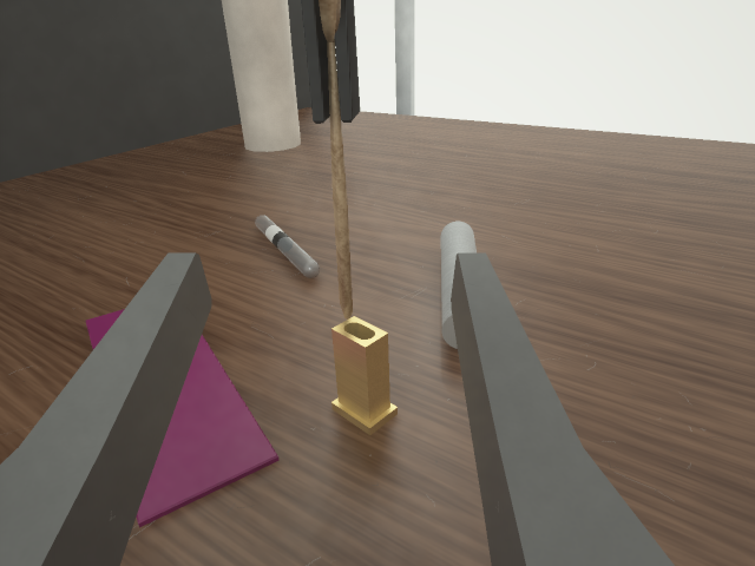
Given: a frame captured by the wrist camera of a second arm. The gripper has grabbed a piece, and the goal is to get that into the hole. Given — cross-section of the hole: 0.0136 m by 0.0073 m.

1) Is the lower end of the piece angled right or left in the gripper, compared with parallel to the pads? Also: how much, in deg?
2° left
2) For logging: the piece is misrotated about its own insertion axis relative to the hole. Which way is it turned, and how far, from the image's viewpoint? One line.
clockwise 31 degrees
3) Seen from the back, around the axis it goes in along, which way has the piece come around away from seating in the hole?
Clockwise
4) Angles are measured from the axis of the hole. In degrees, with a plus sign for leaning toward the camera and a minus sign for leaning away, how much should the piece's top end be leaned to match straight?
-2°
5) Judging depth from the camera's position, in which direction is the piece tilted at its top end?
Toward the camera's position
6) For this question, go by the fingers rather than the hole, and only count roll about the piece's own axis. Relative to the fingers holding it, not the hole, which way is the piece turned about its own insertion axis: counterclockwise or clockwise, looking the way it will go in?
Counterclockwise
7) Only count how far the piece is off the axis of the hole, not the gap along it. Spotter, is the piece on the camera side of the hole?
No
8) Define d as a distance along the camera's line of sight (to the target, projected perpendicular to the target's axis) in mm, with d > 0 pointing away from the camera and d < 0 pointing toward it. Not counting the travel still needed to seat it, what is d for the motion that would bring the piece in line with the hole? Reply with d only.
-10
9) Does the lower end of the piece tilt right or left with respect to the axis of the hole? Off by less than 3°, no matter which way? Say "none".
none
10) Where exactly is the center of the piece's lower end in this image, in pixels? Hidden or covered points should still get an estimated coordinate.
(346, 314)
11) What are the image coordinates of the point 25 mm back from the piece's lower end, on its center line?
(343, 257)
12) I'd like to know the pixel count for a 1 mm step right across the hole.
2.7
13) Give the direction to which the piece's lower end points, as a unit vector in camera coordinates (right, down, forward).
[0.02, 0.86, 0.50]
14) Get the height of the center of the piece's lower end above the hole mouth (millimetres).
1
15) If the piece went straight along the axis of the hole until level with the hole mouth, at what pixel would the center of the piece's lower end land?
(346, 317)
